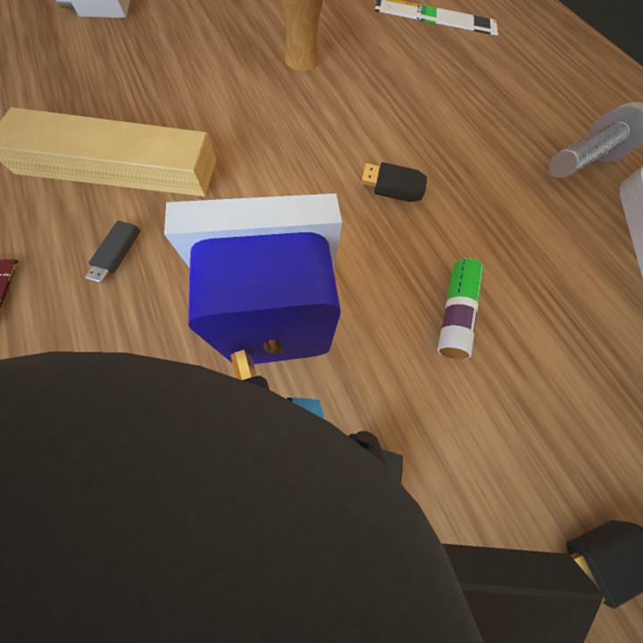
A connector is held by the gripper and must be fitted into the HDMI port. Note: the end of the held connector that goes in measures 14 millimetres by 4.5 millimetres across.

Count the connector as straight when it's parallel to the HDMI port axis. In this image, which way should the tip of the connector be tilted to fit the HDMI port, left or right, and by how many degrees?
Right, 11 degrees
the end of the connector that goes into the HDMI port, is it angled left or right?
left
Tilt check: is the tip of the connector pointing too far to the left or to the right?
left
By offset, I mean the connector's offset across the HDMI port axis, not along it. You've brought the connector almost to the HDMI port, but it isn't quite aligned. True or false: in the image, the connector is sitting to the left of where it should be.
True
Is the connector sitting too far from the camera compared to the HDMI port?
Yes
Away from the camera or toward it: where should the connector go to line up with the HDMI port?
Toward it
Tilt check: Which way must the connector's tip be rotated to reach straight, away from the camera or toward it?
The tip must be rotated 3° away from the camera.
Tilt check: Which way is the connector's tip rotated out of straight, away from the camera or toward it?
The tip is rotated 3° toward the camera.
